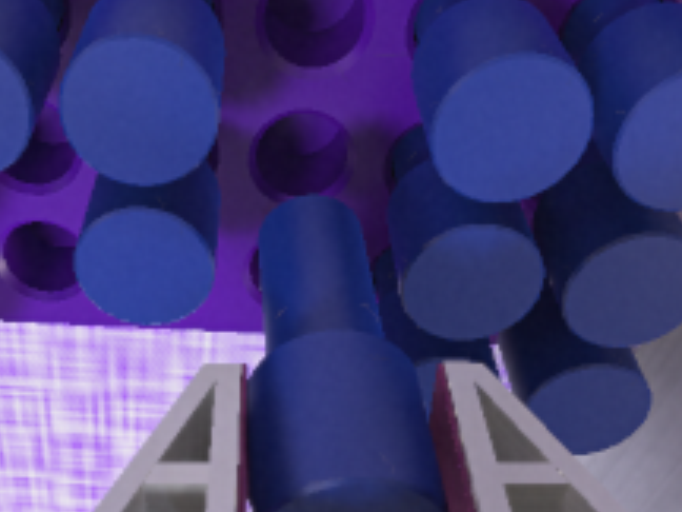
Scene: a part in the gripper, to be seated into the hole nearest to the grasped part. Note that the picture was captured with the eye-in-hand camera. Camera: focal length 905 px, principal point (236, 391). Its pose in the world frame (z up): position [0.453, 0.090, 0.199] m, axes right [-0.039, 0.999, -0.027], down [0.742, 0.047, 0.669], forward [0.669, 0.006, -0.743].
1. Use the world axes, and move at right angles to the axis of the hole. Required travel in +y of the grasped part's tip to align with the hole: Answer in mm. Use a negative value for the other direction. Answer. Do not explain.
+0.3

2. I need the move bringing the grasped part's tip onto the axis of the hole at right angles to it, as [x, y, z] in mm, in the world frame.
[5.9, 0.3, 0.0]

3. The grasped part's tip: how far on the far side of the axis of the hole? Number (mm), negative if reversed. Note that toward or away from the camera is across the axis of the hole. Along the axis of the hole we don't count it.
-5.9

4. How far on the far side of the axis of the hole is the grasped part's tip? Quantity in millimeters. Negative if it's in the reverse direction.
-5.9

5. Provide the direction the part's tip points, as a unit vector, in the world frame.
[-0.06, -0.06, -1.00]

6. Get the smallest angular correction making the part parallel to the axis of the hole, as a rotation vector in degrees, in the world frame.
[3, -4, 0]

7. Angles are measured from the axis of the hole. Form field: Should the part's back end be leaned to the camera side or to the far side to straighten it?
The back end should be leaned 4° to the camera side.

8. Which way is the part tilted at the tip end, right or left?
Left

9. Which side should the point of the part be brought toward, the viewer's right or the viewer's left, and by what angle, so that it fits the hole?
The viewer's right, 3°

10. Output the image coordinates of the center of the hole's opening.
(301, 160)

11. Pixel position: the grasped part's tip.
(308, 233)

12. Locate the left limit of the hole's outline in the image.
(256, 164)

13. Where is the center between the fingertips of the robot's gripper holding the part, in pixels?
(338, 411)

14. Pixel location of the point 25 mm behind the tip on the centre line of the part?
(324, 348)

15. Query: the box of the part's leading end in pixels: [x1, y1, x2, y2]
[267, 198, 350, 266]

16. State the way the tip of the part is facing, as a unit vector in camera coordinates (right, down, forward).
[-0.03, -0.72, 0.70]

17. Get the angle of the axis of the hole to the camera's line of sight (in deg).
28

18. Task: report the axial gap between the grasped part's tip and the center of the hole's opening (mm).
33.8

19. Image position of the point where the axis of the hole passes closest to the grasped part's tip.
(307, 266)

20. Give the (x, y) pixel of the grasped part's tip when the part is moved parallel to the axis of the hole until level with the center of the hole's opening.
(302, 129)

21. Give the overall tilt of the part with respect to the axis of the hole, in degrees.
5
